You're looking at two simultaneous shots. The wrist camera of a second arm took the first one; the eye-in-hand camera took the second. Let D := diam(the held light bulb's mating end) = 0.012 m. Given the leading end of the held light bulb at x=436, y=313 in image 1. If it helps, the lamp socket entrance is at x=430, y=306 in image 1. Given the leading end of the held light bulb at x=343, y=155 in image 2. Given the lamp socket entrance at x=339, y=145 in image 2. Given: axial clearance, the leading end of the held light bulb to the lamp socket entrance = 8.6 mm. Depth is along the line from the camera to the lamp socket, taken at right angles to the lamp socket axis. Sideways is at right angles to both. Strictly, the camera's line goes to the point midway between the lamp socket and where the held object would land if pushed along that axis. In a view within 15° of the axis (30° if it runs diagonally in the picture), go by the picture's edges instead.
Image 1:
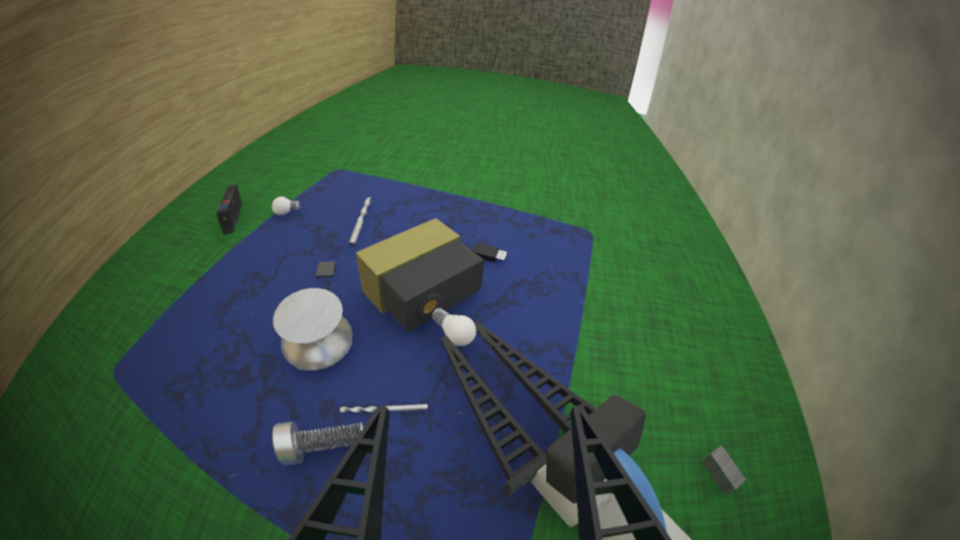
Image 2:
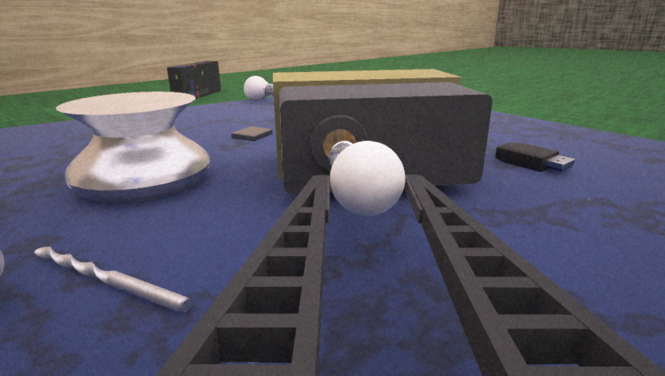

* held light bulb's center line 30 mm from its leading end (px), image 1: x=463, y=333
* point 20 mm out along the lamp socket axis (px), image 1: x=445, y=320
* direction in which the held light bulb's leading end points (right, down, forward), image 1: [-0.78, -0.47, 0.41]
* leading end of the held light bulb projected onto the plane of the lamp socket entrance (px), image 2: x=339, y=148
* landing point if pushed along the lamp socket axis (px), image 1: x=430, y=307
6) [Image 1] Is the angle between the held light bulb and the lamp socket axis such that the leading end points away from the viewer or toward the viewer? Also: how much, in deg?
toward, 4°
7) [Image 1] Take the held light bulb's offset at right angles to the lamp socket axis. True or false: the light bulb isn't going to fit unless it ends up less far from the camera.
True
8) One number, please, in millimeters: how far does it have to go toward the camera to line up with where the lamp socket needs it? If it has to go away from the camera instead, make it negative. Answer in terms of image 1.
+1 mm
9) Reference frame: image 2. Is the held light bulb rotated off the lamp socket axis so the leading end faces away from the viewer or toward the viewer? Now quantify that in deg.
toward, 4°
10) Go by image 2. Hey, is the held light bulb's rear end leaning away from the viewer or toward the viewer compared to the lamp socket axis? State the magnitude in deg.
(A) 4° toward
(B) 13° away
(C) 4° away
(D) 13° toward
C
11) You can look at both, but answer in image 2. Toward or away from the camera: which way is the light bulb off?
Away from the camera
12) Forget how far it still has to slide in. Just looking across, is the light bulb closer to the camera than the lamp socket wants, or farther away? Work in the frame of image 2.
farther away
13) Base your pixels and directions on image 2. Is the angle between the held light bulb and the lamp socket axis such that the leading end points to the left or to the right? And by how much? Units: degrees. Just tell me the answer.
left, 7°
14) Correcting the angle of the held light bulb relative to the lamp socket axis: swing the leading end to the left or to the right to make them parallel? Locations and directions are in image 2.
right
